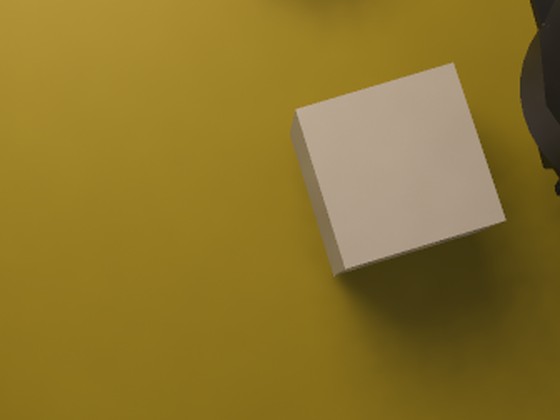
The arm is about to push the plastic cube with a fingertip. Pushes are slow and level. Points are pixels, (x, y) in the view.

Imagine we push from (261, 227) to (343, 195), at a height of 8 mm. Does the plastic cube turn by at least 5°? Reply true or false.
false
